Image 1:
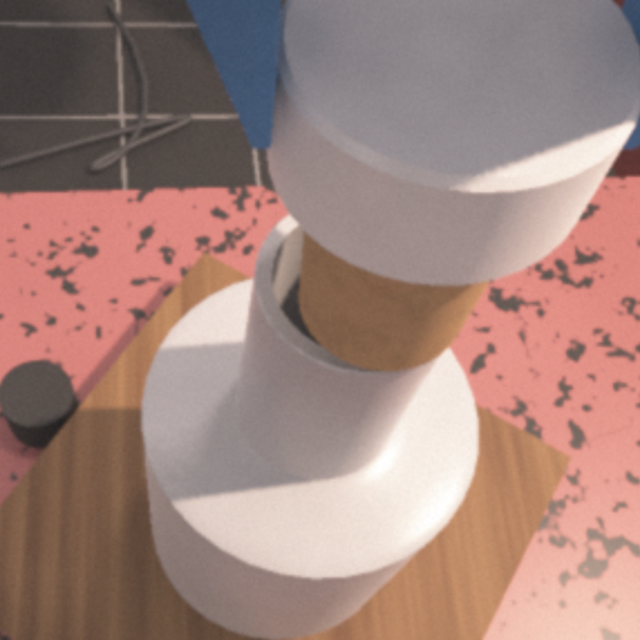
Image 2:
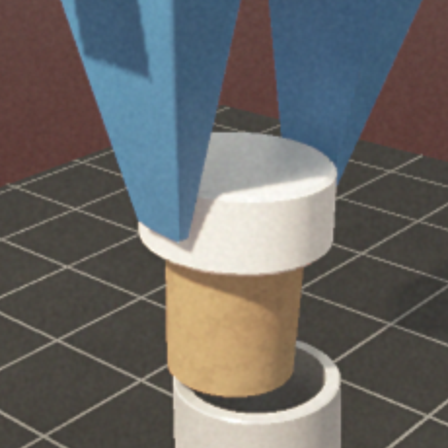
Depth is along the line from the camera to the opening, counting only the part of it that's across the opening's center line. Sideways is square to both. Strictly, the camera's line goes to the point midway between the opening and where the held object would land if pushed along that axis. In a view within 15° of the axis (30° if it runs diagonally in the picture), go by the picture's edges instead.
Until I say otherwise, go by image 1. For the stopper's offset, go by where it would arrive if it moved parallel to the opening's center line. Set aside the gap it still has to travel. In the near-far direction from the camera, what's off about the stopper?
It's too near the camera.
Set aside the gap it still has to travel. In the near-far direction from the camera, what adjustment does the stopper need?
Move it farther from the camera.
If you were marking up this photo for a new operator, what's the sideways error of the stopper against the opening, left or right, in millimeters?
Right, 4.5 mm
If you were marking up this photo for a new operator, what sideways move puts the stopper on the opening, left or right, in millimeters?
Left, 4.5 mm
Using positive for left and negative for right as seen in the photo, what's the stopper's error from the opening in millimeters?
-4.5 mm
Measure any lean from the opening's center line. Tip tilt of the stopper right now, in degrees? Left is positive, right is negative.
-3.6°
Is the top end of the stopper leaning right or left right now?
Left
